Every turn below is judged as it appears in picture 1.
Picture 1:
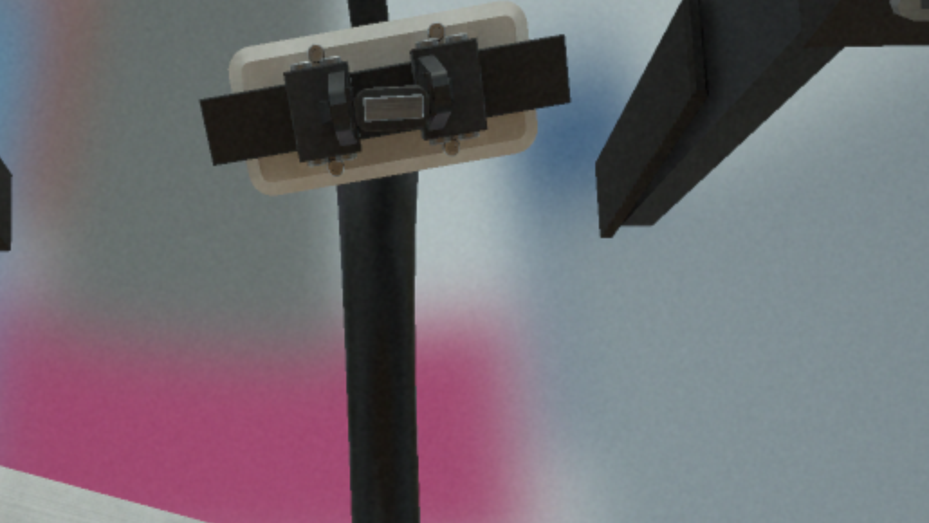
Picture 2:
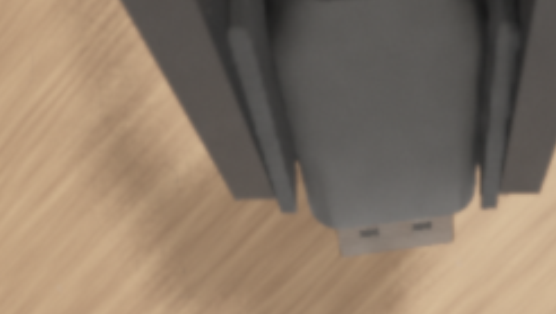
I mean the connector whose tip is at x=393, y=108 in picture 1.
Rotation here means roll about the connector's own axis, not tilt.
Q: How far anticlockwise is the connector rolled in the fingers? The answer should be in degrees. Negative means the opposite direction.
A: -6
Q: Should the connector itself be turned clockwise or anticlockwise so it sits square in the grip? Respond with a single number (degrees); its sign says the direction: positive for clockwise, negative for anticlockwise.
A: -6
